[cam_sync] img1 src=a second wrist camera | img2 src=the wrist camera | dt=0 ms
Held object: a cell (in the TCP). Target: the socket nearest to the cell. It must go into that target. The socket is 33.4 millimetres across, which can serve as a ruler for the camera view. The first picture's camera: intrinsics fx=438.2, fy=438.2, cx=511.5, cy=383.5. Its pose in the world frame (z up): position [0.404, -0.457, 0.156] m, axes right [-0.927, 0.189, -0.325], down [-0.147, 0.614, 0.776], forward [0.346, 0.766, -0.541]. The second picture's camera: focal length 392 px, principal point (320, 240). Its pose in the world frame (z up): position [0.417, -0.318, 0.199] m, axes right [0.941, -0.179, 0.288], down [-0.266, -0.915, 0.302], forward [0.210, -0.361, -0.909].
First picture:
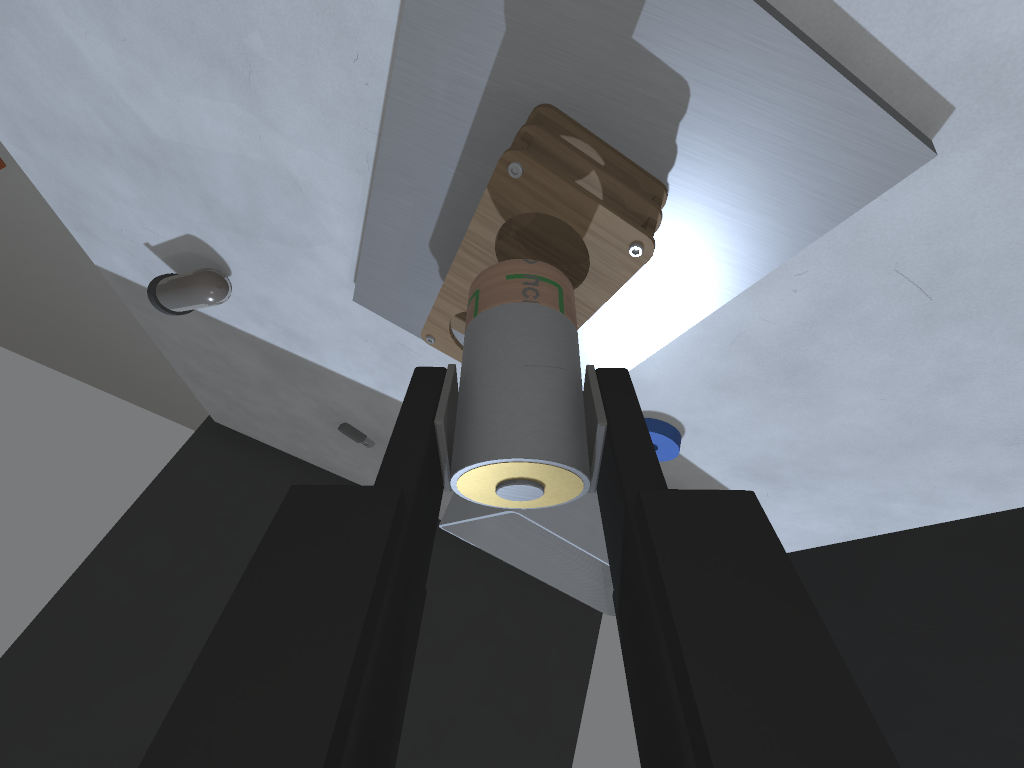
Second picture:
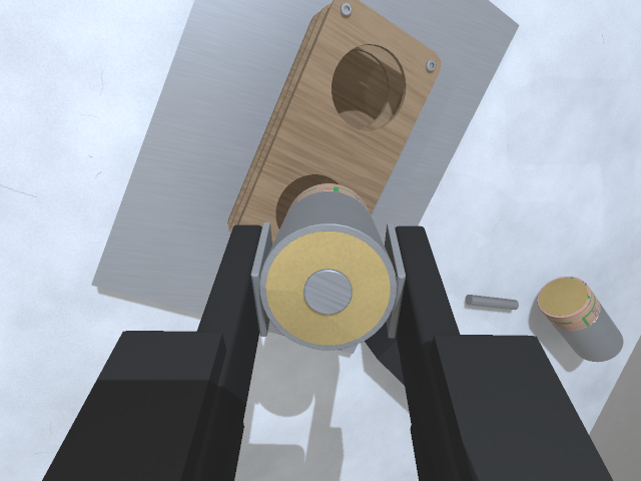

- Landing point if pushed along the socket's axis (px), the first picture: (541, 257)
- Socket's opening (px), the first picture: (541, 257)
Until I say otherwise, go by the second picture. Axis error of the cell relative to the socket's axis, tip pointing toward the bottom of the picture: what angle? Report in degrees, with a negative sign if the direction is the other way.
1
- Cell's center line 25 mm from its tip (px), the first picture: (520, 364)
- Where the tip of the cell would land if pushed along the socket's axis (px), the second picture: (313, 212)
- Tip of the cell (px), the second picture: (328, 225)
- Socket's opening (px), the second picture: (313, 212)
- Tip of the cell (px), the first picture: (521, 299)
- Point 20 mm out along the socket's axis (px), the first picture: (522, 297)
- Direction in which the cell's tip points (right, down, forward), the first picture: [0.02, -0.83, 0.56]
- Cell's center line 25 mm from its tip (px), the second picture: (328, 245)
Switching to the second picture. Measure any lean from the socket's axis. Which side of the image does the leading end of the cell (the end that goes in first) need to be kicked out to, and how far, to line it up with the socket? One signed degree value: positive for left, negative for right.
18°
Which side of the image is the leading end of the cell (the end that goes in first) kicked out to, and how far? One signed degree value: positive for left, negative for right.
-18°
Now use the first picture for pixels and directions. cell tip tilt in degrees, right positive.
-18
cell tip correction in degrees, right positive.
18
